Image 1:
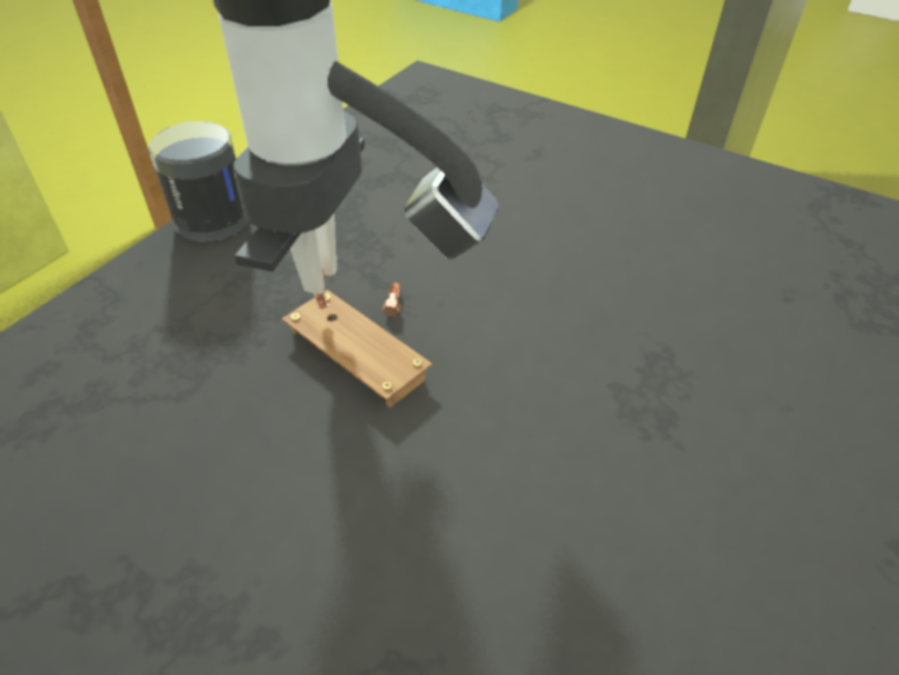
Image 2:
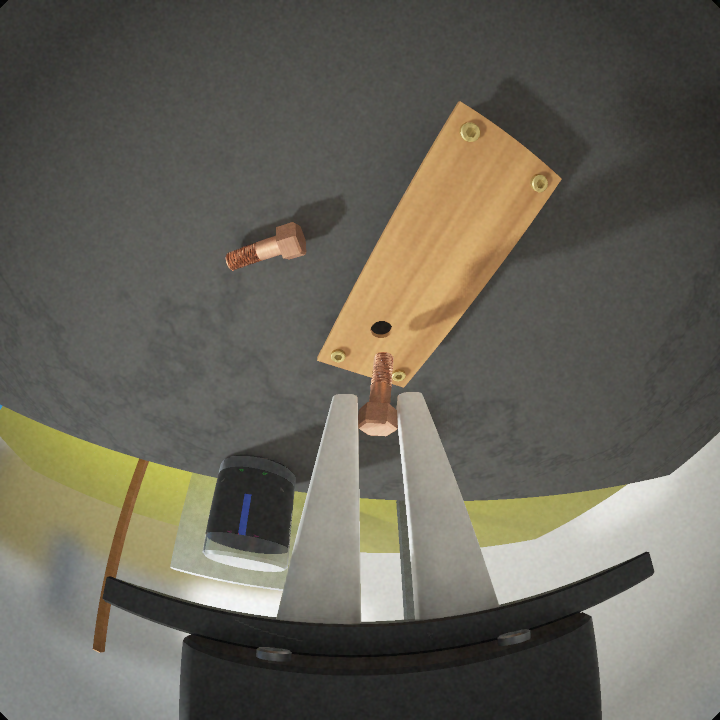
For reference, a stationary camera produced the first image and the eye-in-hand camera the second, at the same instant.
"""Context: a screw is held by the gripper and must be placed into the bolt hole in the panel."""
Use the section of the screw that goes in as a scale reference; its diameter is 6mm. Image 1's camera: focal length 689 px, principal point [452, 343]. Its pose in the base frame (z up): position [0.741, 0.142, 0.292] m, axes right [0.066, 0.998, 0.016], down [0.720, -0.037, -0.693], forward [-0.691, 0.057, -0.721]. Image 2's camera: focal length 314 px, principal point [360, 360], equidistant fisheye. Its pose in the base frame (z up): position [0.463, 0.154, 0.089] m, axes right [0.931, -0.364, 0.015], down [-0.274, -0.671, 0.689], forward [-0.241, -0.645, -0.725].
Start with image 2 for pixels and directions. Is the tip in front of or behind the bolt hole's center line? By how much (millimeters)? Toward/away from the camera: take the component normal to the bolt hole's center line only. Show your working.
Image 2: tip at [384, 357], bolt hole at [381, 329]
Image 1: tip at [323, 306], bolt hole at [332, 317]
Let g be the gap along the axis, d the offset away from image 2's camera, and s the offset to the right in image 2
s ≈ -0.1 mm
In image 2 it looks 8.3 mm out along the axis: 0.62 g + 0.79 d = 8.3
In image 1 it looks -4.1 mm across the axis (right is positive): -0.92 d - 0.39 s = -4.1
Solving: g = 7.7 mm, d = 4.5 mm
So: 4.5 mm behind
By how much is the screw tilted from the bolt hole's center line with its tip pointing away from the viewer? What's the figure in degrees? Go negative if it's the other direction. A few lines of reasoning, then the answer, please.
Tip at [384, 357]
20 mm back along its center line: [378, 417]
If it were straight, that would be at [389, 410]
The difference has a component of 7.6 px away from the viewer
At about 2.26 px/mm, that's 7.6 / 2.26 = 3.4 mm
Its rear end leans asin(3.4 / 20) = 10° that way, so its tip points toward the viewer
So: -10
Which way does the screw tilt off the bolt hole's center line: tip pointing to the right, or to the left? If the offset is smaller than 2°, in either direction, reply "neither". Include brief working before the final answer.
Tip at [384, 357]
20 mm back along its center line: [378, 417]
If it were straight, that would be at [389, 410]
The difference has a component of 12.2 px to the left
At about 3.83 px/mm, that's 12.2 / 3.83 = 3.2 mm
Its rear end leans asin(3.2 / 20) = 9° that way, so its tip points to the right
So: right
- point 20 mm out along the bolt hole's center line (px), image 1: [328, 291]
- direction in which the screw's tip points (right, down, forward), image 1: [0.12, 0.81, 0.57]
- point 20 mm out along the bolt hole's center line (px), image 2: [386, 376]
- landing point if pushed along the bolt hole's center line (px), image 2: [382, 340]
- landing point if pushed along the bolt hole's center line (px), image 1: [324, 316]
